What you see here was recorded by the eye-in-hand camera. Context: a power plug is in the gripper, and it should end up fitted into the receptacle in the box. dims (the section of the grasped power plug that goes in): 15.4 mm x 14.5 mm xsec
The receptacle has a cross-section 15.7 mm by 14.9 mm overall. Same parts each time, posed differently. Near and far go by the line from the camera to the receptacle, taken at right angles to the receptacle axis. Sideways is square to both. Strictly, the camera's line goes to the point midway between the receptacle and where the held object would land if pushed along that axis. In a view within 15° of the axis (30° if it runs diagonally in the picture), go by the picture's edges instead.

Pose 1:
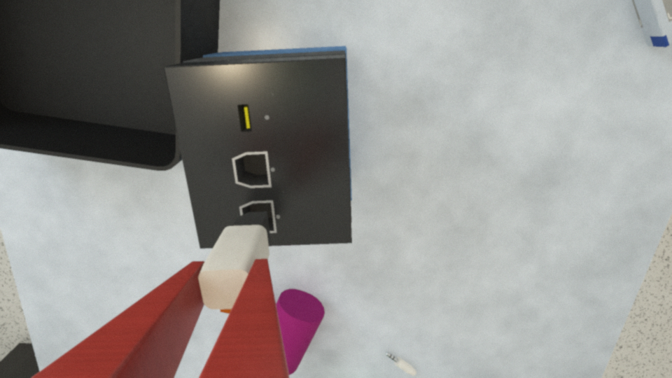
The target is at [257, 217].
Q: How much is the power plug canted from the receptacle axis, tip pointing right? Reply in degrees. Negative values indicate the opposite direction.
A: 0
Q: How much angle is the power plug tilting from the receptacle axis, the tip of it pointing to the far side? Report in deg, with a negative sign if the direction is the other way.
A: 0
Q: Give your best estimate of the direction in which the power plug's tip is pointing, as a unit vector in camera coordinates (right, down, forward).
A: [0.01, -0.37, 0.93]

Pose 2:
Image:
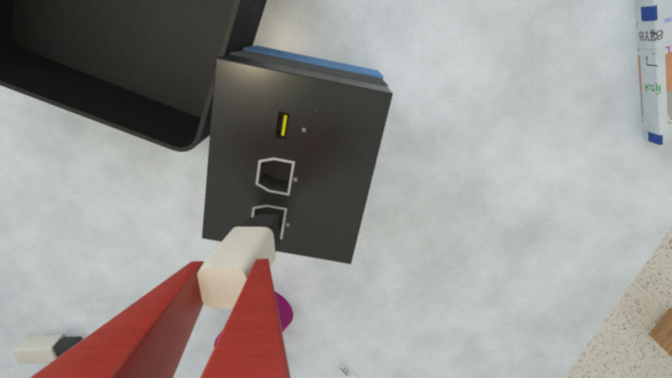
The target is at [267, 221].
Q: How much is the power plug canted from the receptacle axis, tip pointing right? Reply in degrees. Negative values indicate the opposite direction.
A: 7
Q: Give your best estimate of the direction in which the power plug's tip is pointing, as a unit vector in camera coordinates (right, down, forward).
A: [0.13, -0.34, 0.93]

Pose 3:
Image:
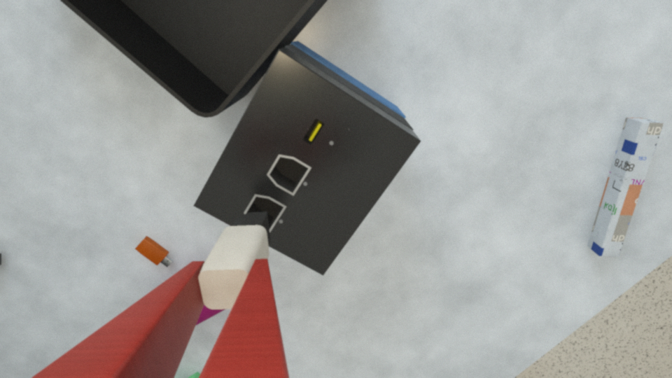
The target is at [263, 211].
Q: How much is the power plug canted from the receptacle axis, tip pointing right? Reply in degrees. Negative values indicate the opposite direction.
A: 0
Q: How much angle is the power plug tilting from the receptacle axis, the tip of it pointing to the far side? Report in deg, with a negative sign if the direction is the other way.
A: 0
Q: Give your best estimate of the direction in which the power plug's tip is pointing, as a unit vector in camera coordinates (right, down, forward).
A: [0.01, -0.37, 0.93]

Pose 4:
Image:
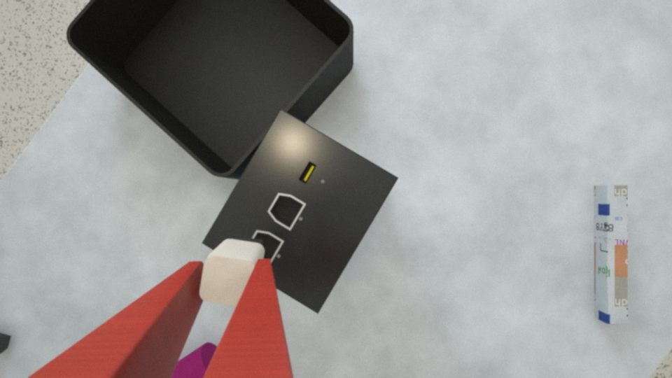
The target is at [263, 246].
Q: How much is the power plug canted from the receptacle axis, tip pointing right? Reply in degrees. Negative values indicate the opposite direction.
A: -8
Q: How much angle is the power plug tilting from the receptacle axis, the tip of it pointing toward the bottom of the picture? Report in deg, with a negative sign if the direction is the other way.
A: -3
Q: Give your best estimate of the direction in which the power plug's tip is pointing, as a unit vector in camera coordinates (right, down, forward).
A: [-0.10, -0.04, 0.99]

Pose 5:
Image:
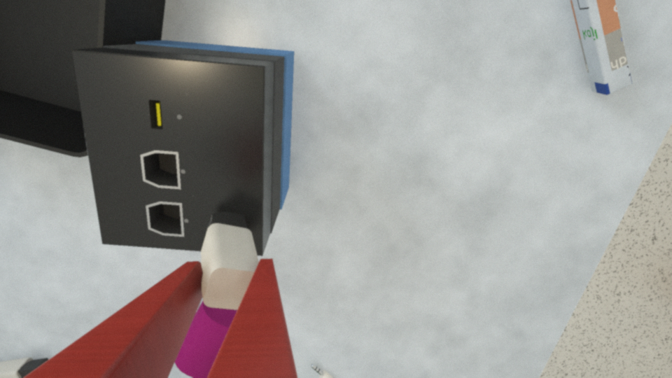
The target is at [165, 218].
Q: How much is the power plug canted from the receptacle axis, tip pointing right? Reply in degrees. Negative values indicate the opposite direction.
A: -15
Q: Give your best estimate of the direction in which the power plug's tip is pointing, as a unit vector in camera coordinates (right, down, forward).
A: [-0.31, -0.38, 0.87]

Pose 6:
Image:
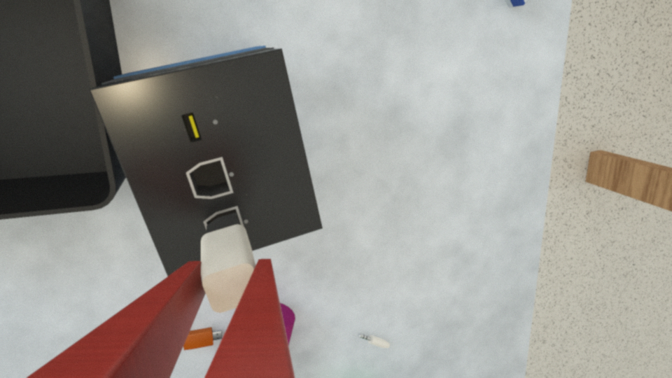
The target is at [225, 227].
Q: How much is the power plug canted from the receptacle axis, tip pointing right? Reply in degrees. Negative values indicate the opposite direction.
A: 0
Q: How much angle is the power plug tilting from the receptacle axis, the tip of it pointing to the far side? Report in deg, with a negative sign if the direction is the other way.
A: 0
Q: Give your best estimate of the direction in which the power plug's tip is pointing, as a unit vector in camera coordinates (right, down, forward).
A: [-0.30, -0.32, 0.90]

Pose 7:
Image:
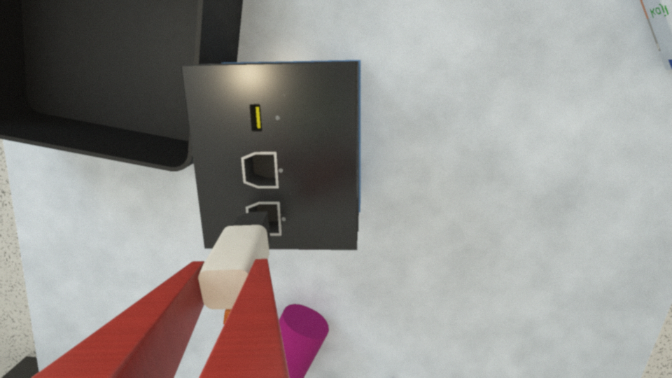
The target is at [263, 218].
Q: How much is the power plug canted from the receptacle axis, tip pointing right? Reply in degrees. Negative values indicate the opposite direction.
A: -3
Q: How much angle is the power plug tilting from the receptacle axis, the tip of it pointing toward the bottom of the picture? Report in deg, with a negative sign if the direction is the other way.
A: -5
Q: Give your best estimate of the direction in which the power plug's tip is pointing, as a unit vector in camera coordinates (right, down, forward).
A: [0.01, -0.37, 0.93]

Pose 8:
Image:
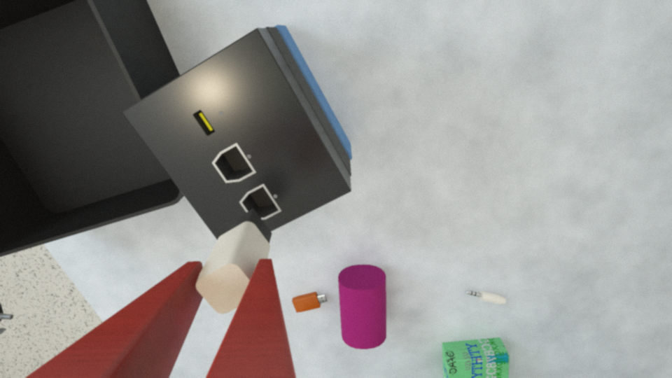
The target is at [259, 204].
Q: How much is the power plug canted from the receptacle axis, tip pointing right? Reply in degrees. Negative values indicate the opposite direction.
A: -2
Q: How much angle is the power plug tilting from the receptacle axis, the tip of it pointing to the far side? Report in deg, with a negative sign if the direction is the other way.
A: 2
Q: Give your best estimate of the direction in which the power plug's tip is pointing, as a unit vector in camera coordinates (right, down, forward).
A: [-0.03, -0.35, 0.94]
